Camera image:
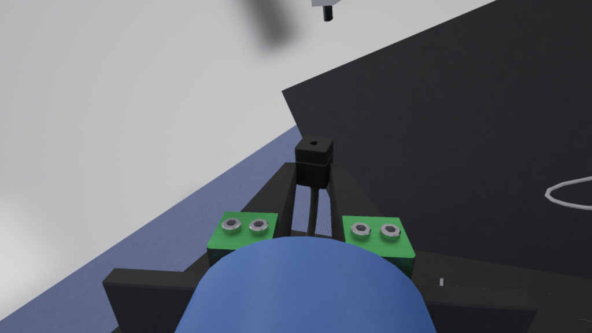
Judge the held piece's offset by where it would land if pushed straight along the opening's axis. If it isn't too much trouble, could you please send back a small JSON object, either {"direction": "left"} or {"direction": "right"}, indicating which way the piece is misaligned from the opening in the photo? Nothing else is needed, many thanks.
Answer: {"direction": "right"}
